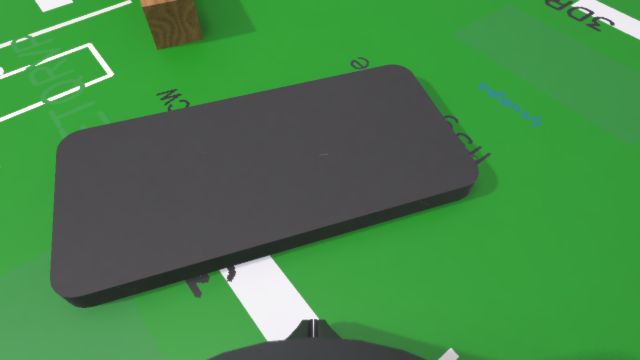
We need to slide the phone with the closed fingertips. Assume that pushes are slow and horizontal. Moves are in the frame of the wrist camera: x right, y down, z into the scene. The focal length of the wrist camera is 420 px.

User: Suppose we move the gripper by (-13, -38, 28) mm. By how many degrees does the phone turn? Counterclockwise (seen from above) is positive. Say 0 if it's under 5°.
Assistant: 0
